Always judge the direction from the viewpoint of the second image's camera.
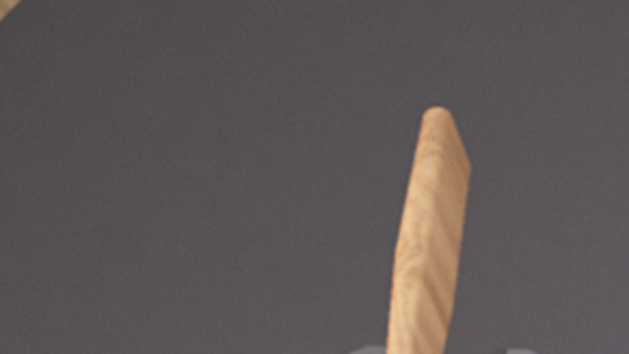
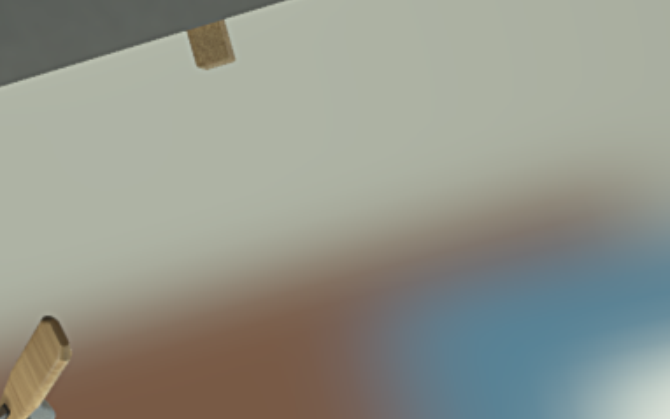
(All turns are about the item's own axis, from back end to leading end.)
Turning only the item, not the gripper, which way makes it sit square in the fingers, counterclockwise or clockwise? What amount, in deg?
15 deg counterclockwise
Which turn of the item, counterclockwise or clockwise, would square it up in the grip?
counterclockwise
